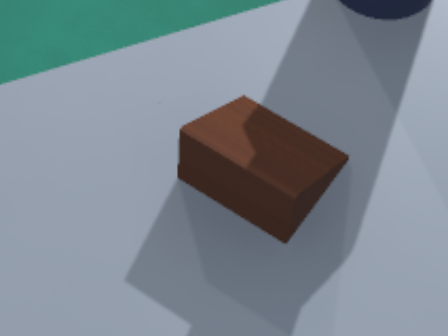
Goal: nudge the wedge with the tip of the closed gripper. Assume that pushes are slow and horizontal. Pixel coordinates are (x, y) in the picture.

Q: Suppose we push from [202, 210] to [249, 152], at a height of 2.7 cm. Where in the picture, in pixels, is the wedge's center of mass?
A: [257, 164]

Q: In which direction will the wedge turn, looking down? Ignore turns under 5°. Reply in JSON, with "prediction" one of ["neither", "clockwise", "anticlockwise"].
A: {"prediction": "neither"}
